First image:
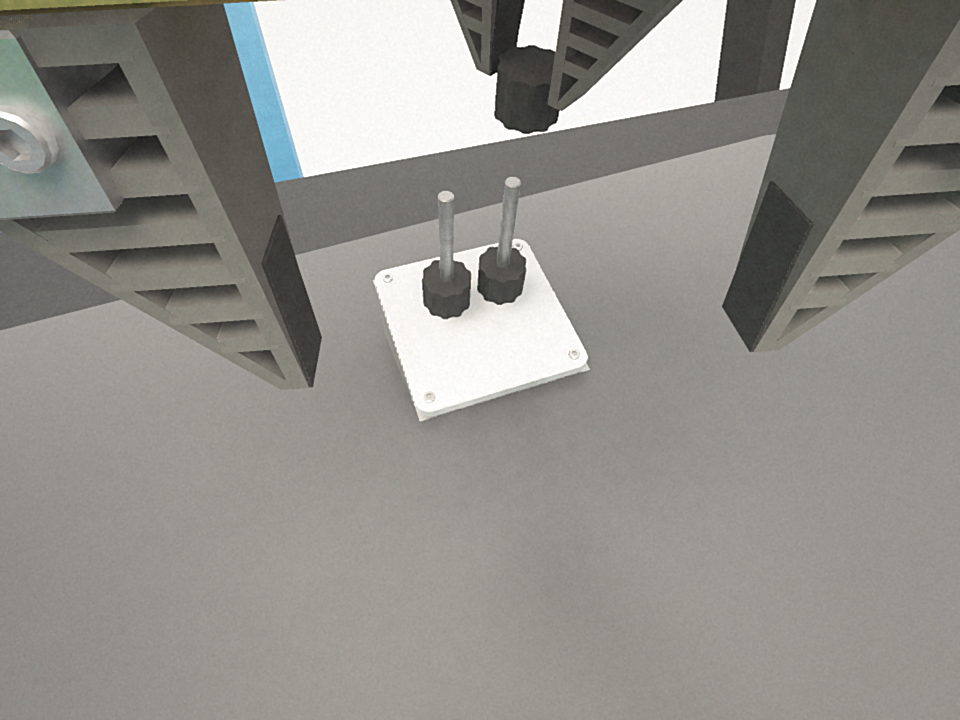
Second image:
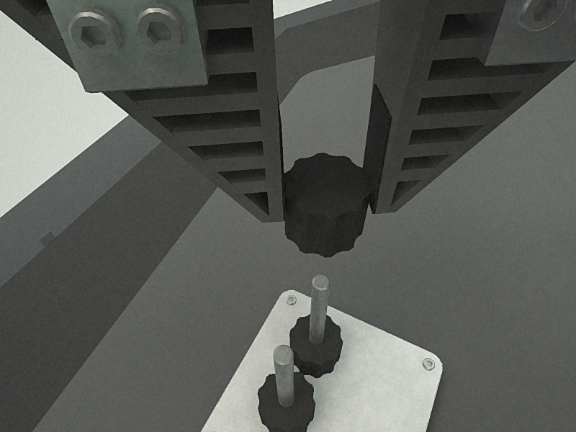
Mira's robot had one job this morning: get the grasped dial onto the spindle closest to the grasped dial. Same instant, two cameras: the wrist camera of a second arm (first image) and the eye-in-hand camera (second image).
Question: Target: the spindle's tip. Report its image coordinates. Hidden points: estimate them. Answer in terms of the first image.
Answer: [513, 181]

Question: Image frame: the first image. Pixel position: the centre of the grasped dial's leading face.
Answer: [525, 113]

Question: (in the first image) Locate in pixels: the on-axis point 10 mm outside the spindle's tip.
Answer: [516, 156]

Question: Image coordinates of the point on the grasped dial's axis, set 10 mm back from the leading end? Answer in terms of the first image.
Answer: [530, 81]

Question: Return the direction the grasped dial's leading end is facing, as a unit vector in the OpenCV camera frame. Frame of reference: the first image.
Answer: [-0.05, 0.51, 0.86]

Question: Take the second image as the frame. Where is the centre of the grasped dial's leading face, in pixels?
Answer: [322, 224]

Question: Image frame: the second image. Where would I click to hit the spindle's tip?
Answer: [321, 281]

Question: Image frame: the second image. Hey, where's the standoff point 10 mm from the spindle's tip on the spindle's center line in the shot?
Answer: [323, 262]

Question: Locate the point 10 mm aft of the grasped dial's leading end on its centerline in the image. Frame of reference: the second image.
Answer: [325, 197]

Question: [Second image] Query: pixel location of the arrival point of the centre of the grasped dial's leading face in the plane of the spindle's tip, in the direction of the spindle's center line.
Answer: [318, 272]

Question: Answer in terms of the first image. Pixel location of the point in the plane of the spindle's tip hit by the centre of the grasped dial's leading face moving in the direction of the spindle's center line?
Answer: [517, 176]

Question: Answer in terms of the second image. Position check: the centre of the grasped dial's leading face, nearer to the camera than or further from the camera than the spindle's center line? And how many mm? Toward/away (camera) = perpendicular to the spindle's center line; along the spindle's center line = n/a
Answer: 2.9 mm further

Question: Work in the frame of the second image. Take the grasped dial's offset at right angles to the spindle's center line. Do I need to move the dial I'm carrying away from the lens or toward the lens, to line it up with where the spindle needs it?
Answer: I need to move it toward the lens.

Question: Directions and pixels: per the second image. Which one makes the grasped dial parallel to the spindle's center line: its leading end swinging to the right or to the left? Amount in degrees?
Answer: 0.2° right

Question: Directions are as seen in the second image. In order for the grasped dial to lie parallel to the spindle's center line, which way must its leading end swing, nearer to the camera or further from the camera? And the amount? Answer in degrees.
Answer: 0.0°

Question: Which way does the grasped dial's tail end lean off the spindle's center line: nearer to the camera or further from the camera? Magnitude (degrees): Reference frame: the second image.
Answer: 0.0°

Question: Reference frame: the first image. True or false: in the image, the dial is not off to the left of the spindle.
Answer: True

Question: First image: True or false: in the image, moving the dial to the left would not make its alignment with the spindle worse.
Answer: True
